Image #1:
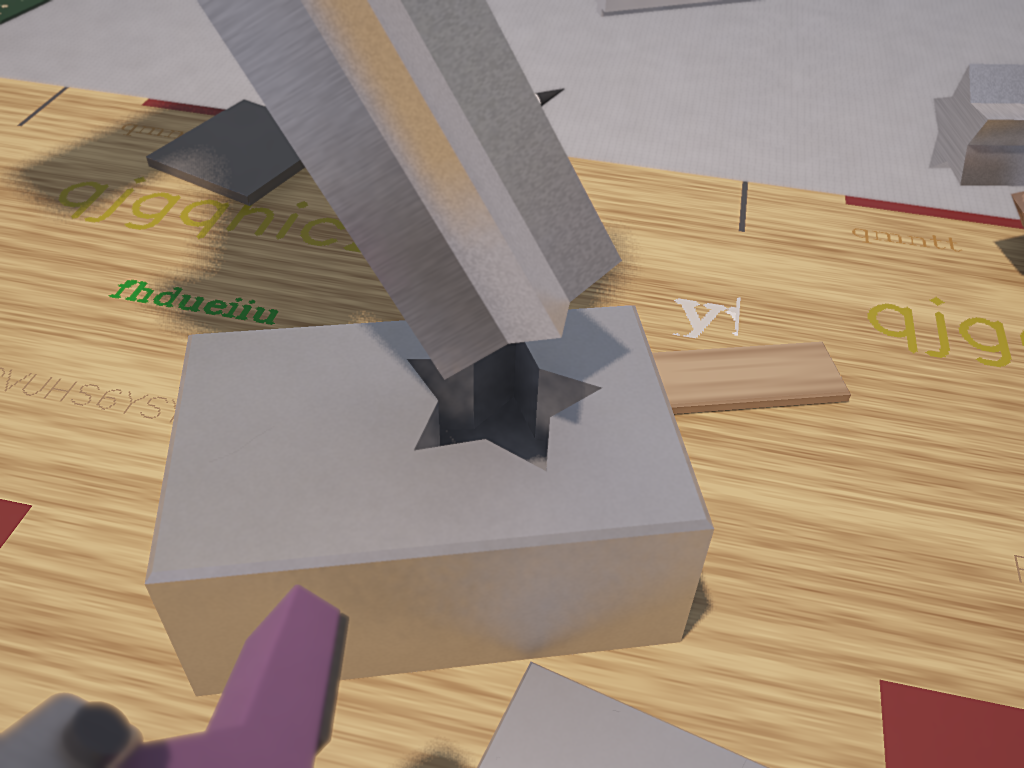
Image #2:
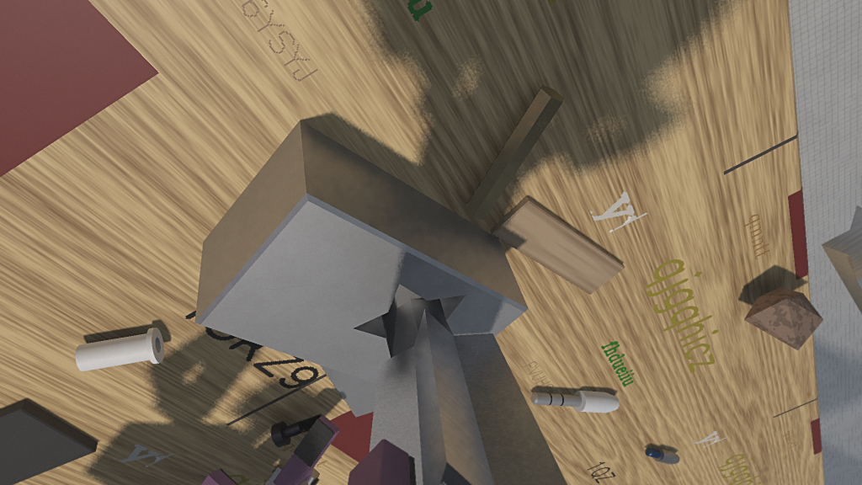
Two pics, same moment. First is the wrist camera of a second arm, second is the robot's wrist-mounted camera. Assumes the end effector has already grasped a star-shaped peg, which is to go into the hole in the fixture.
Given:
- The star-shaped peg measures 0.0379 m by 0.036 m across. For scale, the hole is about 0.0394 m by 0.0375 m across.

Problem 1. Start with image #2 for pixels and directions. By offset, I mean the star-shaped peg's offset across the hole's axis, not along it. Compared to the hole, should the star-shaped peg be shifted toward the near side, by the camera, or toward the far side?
Toward the near side, 2 mm.
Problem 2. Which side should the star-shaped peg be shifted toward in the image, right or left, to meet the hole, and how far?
Left, 5 mm
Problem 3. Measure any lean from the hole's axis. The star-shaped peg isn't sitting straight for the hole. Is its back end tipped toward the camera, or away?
Toward
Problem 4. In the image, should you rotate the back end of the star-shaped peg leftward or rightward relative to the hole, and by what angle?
Rightward, 2°
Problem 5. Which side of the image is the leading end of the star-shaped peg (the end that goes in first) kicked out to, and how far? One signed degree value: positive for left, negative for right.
-2°
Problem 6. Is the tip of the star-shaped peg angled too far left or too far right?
Too far right
